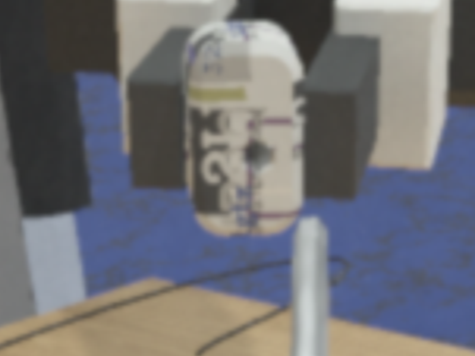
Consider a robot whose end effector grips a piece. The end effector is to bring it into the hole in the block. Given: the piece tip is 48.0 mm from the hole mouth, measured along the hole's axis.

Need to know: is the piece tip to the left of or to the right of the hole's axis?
Right

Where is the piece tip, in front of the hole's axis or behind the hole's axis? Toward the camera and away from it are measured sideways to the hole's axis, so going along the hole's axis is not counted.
In front

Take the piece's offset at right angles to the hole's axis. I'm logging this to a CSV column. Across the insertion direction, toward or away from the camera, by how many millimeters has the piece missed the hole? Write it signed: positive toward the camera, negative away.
1.4

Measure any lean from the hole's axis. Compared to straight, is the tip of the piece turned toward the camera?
No

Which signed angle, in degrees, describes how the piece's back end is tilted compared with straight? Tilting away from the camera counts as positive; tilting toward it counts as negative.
-4°
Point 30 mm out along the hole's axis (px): (276, 211)
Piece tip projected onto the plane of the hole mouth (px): (276, 141)
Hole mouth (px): (257, 156)
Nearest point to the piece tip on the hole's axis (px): (288, 248)
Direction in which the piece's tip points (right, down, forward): [0.00, -0.51, 0.86]
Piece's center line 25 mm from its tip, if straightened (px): (332, 290)

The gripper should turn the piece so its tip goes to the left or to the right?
So the tip goes to the left.

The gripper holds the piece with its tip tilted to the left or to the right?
The tip is tilted to the right.
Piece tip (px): (310, 231)

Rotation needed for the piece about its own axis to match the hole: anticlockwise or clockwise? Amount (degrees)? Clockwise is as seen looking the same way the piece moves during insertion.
22 deg anticlockwise

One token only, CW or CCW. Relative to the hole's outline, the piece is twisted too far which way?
CW
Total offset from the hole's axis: 4.4 mm
